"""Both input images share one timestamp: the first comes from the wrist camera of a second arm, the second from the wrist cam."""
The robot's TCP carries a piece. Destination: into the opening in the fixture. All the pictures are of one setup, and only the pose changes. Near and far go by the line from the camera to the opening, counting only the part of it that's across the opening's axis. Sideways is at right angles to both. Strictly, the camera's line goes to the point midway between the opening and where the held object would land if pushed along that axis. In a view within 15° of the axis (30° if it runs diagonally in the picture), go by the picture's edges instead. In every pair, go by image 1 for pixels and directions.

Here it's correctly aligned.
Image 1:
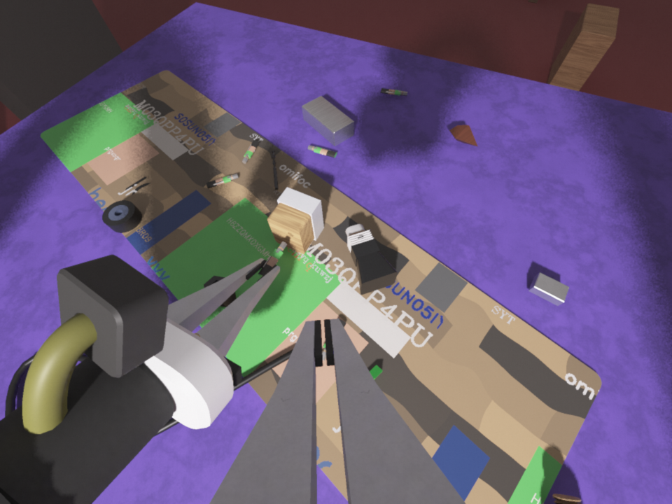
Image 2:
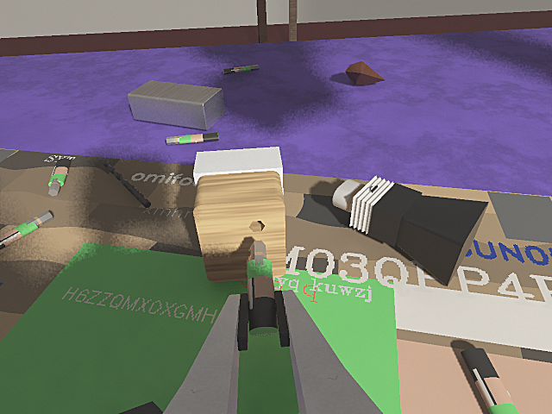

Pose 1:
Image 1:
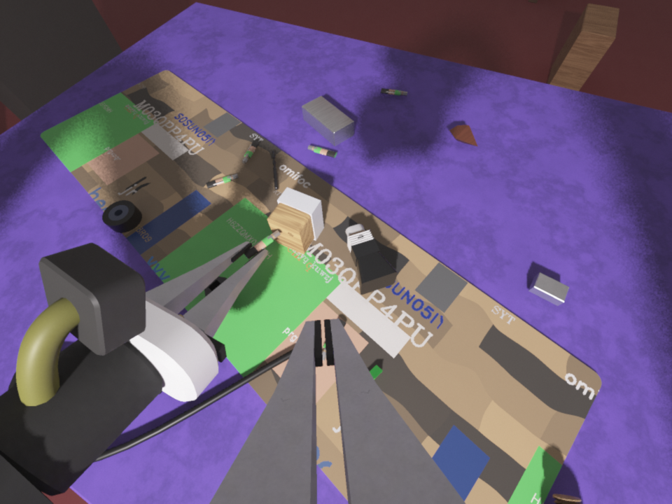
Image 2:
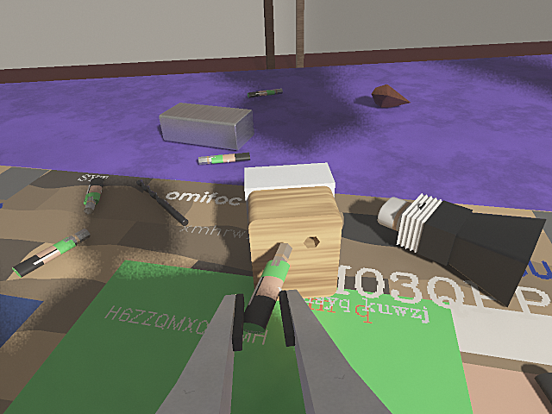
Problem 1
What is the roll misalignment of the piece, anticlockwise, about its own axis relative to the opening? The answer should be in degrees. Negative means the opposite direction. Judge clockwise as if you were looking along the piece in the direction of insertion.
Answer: +10
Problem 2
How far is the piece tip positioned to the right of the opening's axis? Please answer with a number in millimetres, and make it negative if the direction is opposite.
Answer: -9.9
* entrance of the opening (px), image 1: [290, 234]
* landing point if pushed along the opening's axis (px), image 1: [280, 229]
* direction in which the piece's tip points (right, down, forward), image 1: [0.75, -0.60, 0.28]

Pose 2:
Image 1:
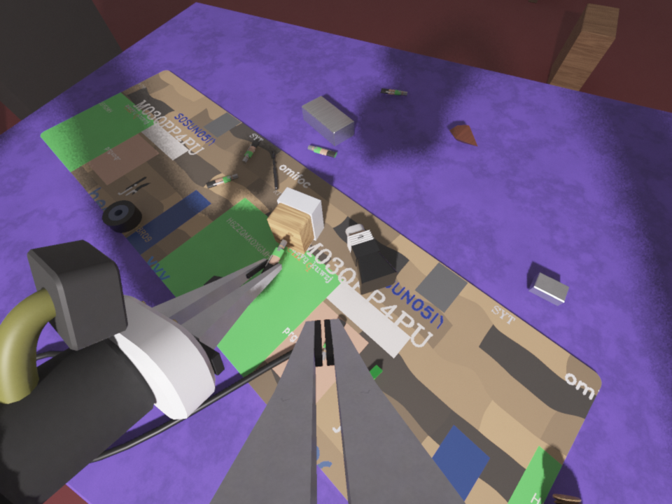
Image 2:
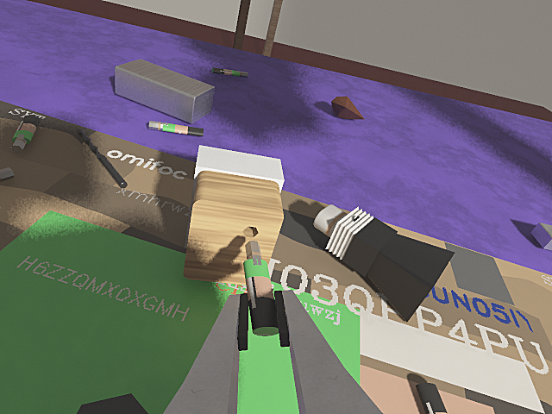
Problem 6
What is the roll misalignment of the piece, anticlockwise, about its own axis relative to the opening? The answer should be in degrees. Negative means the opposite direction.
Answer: -1
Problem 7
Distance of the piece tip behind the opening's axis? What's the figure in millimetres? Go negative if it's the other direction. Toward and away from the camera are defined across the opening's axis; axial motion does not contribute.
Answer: -1.7
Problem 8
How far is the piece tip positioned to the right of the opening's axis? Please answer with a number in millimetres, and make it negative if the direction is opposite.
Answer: -0.9
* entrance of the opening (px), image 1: [290, 234]
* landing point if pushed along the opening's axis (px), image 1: [290, 233]
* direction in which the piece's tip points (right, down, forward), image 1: [0.38, -0.81, 0.44]
